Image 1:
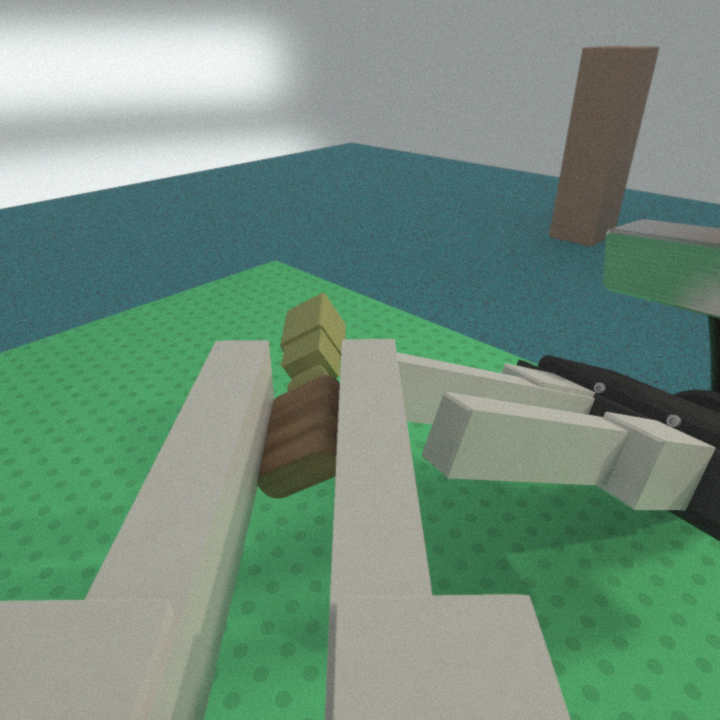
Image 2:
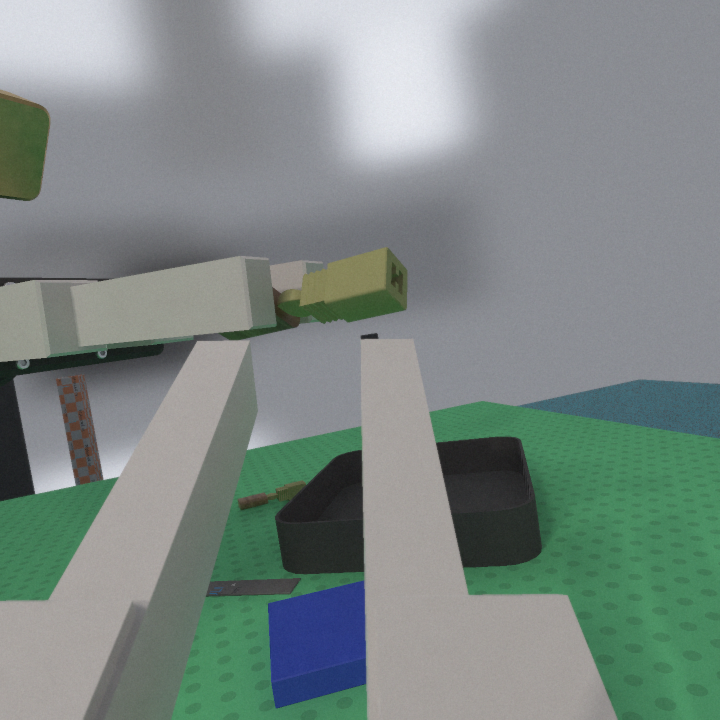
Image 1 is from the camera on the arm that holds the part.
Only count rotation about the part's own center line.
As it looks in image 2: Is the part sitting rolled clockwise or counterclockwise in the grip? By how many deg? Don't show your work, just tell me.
clockwise, 29°
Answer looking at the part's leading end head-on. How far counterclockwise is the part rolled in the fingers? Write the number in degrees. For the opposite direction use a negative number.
-29
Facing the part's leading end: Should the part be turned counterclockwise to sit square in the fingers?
yes
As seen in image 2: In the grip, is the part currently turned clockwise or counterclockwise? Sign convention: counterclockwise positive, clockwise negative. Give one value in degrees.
-29
